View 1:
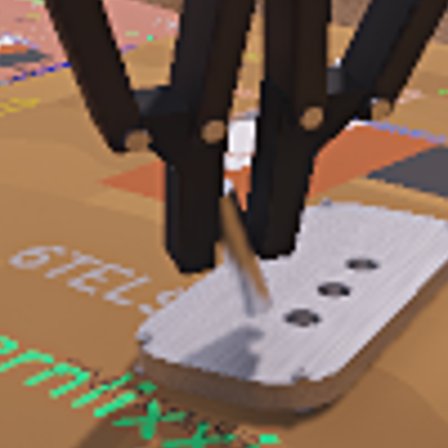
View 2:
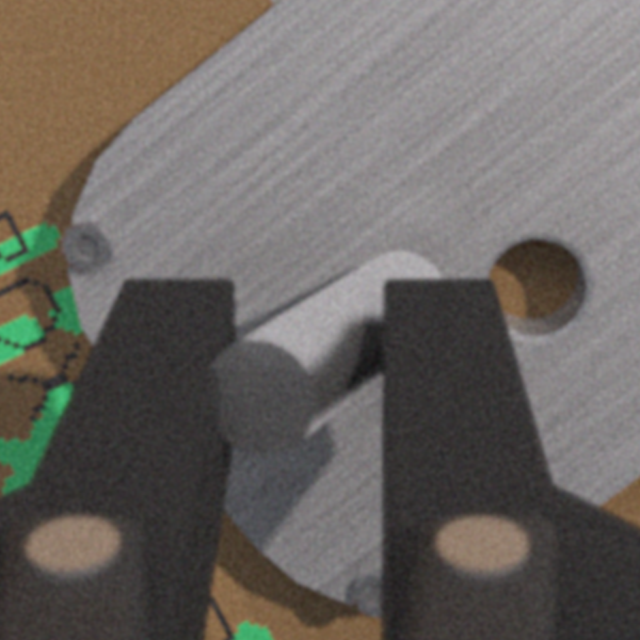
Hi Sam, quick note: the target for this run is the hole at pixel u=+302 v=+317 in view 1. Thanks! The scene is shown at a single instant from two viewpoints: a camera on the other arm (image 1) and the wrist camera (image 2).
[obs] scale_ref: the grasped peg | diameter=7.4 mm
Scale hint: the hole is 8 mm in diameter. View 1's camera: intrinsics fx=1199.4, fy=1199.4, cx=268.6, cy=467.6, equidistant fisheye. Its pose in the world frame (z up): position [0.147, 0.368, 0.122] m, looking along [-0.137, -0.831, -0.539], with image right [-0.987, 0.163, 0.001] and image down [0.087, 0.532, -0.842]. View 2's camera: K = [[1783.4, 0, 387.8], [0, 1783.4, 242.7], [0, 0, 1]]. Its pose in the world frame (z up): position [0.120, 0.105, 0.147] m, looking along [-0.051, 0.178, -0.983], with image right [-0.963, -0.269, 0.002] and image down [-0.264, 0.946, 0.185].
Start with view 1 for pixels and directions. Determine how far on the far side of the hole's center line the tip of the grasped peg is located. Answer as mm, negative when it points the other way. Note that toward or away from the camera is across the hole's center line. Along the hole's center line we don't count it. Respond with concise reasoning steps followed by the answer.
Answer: View 1: tip at [257, 307], hole at [302, 317]
View 2: tip at [402, 297], hole at [537, 288]
Let g be the gap along the axis, d the offset away from view 1's camera, and s the offset to the right in view 1
s ≈ -9.9 mm
In view 1 it looks 2.1 mm out along the axis: 0.9 g + 0.43 d + 0.01 s = 2.1
In view 2 it looks -3.2 mm out along the axis: 0.23 g - 0.66 d + 0.72 s = -3.2
Solving: g = 4.5 mm, d = -4.4 mm
=> -4.4
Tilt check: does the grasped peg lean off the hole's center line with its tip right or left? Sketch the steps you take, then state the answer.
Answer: Tip at [257, 307]
20 mm back along its center line: [230, 229]
If it were straight, that would be at [257, 221]
The difference has a component of 26.0 px left
At about 4.77 px/mm, that's 26.0 / 4.77 = 5.5 mm
Its back end leans asin(5.5 / 20) = 16° that way, so its tip points right
=> Right
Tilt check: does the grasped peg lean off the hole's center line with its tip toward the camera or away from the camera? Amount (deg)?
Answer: Away, 8°
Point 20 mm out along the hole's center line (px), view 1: [303, 234]
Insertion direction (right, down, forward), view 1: [0.00, 0.84, 0.54]
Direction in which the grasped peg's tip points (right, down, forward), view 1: [0.27, 0.73, 0.62]
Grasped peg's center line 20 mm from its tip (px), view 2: [314, 359]
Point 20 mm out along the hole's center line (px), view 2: [561, 349]
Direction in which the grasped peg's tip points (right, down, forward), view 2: [0.30, -0.18, 0.94]
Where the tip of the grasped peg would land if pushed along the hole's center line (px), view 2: [401, 285]
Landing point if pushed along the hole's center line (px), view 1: [257, 325]
